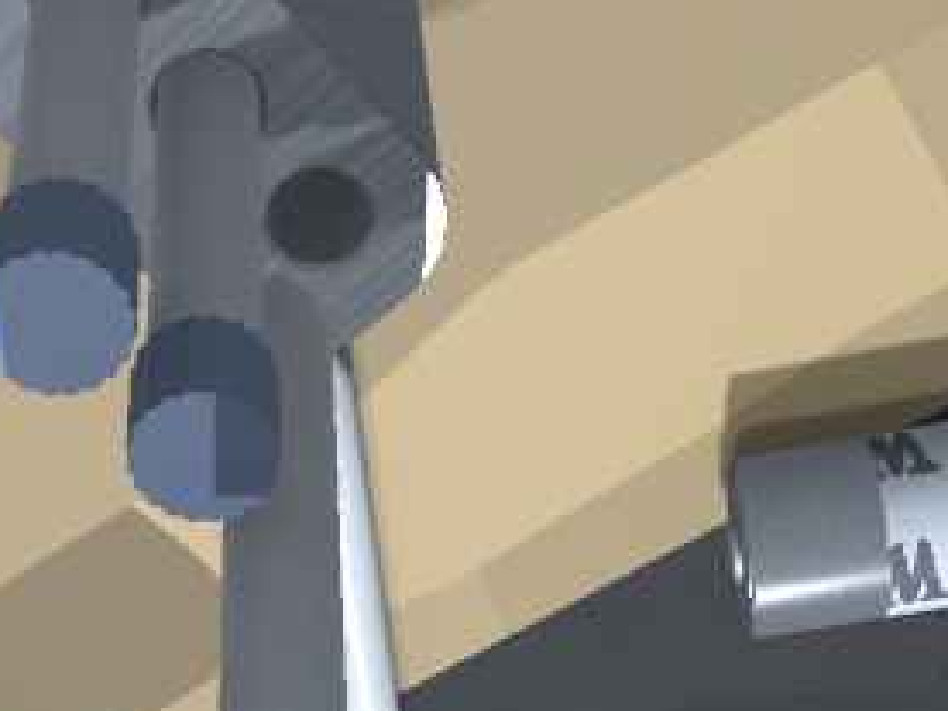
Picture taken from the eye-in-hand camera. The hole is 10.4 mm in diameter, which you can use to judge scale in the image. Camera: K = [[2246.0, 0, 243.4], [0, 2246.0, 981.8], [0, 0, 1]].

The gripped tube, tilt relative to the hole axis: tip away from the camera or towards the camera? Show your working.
Tip at (278, 284)
50 mm back along its center line: (281, 595)
If it were straight, that would be at (287, 609)
The difference has a component of 13.8 px towards the camera
At about 9.79 px/mm, that's 13.8 / 9.79 = 1.4 mm
Its rear end leans asin(1.4 / 50) = 2° that way, so its tip points away from the camera
Answer: Away
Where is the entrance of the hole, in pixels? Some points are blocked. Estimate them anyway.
(319, 220)
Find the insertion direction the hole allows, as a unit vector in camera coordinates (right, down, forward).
[0.00, -0.74, 0.67]
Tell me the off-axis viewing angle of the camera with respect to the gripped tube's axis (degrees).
29 degrees
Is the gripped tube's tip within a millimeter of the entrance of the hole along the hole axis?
No
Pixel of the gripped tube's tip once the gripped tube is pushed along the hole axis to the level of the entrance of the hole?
(276, 217)
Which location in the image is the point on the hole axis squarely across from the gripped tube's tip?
(322, 287)
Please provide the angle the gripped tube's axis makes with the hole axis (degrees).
2 degrees
